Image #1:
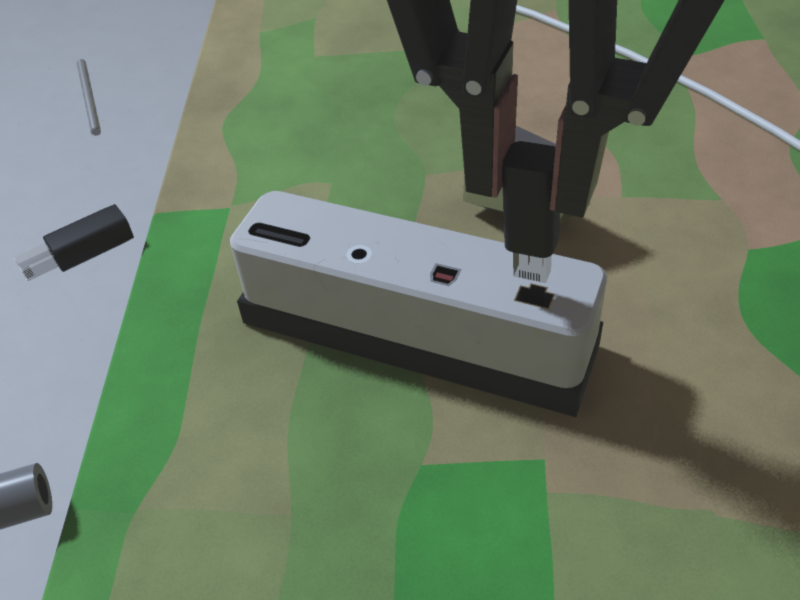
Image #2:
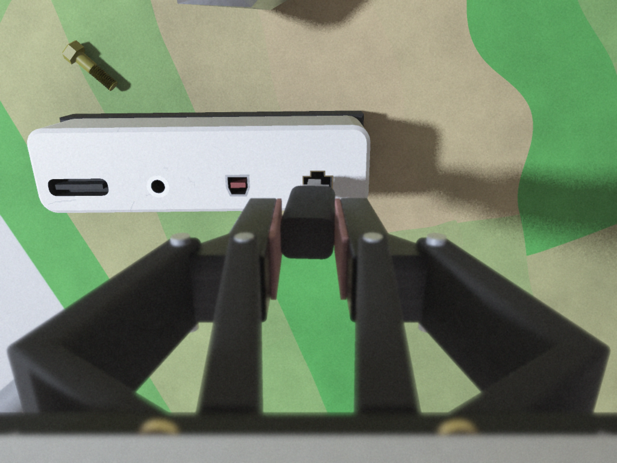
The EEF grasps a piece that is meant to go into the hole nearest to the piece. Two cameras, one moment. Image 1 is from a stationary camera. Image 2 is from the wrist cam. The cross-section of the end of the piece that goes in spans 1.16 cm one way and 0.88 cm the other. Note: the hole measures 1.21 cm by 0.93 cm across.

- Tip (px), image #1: (532, 273)
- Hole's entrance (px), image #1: (534, 297)
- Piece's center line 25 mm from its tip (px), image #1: (532, 220)
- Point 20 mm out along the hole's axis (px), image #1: (537, 257)
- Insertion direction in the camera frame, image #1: [0.06, 0.67, 0.74]
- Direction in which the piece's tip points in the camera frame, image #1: [0.11, 0.69, 0.72]
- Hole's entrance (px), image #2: (317, 184)
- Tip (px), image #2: (314, 192)
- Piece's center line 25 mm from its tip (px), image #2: (311, 211)
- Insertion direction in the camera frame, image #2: [0.00, -0.36, 0.93]
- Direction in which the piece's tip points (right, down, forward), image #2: [0.06, -0.36, 0.93]
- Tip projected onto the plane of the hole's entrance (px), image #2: (314, 184)
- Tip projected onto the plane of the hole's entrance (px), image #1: (530, 296)
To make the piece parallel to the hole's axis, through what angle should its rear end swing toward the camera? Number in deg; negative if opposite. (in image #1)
1
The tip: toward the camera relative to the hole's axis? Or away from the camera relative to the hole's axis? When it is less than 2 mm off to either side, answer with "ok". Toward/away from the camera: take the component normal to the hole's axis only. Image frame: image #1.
ok
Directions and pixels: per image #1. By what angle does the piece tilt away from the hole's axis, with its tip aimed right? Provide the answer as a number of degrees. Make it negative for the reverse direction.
3
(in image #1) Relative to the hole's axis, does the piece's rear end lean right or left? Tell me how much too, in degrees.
3° left
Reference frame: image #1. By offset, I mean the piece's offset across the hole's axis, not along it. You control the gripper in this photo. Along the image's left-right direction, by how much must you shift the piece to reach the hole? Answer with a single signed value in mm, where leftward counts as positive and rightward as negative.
-1 mm
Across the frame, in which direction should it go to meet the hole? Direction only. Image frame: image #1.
right
